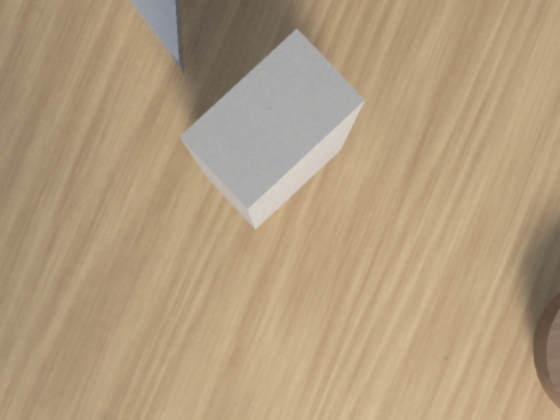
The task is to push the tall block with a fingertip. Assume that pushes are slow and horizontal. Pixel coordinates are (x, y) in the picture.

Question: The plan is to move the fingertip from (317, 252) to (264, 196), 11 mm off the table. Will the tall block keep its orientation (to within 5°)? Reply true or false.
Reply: false
